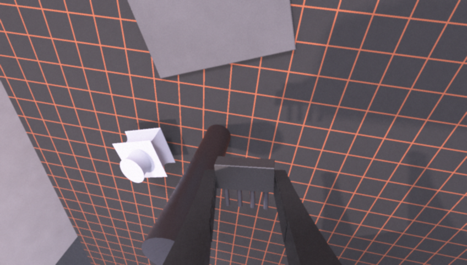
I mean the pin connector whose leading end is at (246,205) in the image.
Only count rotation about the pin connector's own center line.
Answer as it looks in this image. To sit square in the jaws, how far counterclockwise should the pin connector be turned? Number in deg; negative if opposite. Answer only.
10.3

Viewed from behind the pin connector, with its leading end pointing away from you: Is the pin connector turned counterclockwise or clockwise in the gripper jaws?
Clockwise

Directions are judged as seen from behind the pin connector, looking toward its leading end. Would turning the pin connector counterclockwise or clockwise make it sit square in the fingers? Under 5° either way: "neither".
Counterclockwise
